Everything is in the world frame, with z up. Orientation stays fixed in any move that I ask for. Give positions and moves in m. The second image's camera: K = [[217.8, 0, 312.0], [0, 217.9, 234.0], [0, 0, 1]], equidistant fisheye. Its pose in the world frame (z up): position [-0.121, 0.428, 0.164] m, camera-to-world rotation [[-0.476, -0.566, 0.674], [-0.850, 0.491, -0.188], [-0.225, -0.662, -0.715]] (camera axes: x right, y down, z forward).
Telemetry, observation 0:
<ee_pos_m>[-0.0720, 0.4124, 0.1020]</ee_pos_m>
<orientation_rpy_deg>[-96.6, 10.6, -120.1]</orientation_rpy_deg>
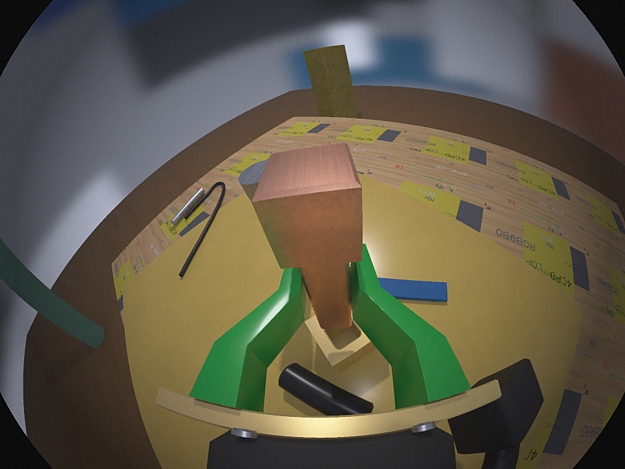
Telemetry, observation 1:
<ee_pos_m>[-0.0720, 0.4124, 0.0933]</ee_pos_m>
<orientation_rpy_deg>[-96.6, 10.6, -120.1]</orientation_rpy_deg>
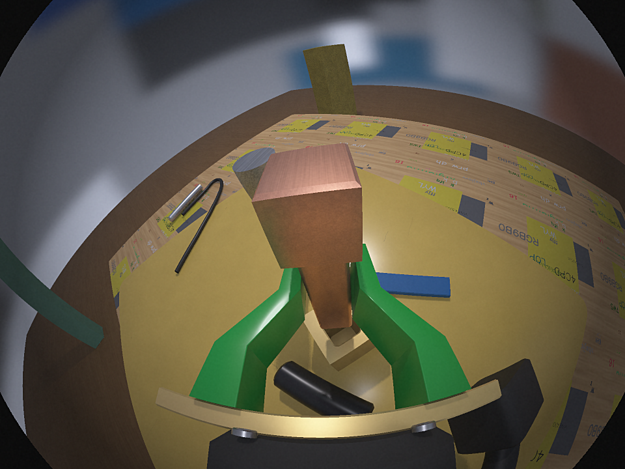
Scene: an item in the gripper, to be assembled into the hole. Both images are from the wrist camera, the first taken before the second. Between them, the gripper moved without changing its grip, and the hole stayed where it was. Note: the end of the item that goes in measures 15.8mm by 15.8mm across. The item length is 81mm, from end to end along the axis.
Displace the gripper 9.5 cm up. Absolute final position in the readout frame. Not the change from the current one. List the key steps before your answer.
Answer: Now at [-0.0720, 0.4124, 0.0933]
Move by [0.0000, 0.0000, 0.0950]
x: -0.0720 + 0.0000 = -0.0720
y: 0.4124 + 0.0000 = 0.4124
z: 0.0933 + 0.0950 = 0.1883
Answer: [-0.0720, 0.4124, 0.1883]
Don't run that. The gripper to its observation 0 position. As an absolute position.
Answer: [-0.0720, 0.4124, 0.1020]
